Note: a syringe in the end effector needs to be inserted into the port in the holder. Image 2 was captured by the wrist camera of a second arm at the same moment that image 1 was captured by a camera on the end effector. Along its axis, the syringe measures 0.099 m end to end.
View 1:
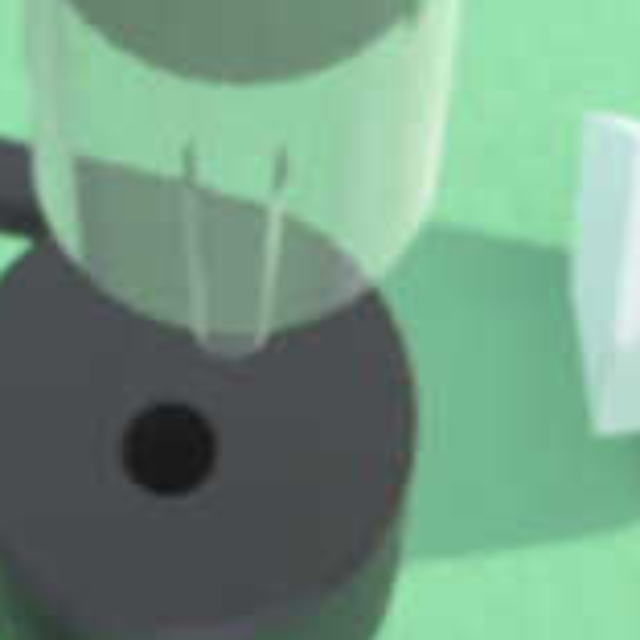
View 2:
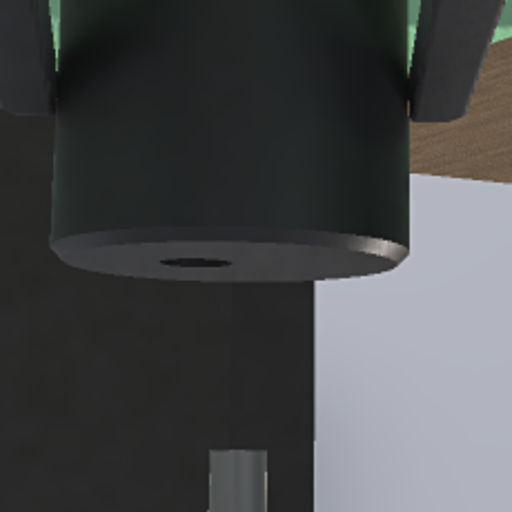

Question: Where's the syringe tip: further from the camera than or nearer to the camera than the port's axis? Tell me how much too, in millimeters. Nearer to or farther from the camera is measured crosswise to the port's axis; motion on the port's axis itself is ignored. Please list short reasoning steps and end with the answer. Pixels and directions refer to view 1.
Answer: View 1: tip at [230, 321], port at [169, 449]
View 2: tip at [238, 450], port at [196, 262]
Let g be the gap along the axis, d the offset away from view 1's camera, and s the offset to the right in view 1
s ≈ 3.5 mm
In view 1 it looks 6.6 mm out along the axis: 0.32 g + 0.95 d - 0.02 s = 6.6
In view 2 it looks 14.0 mm out along the axis: 0.99 g - 0.04 d + 0.11 s = 14.0
Solving: g = 13.8 mm, d = 2.4 mm
So: further, 2.4 mm
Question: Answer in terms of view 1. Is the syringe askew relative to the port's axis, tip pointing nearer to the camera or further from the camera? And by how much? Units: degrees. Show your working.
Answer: Tip at [230, 321]
30 mm back along its center line: [236, 91]
If it were straight, that would be at [231, 98]
The difference has a component of 6.9 px further from the camera
At about 19.37 px/mm, that's 6.9 / 19.37 = 0.4 mm
Its back end leans asin(0.4 / 30) = 1° that way, so its tip points nearer to the camera
So: nearer, 1 degree
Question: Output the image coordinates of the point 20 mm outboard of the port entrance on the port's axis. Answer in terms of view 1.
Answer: [164, 325]
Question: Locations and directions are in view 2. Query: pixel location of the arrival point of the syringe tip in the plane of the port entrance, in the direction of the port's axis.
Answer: [241, 267]
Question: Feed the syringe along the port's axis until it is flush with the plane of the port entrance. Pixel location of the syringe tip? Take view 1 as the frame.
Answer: [230, 406]
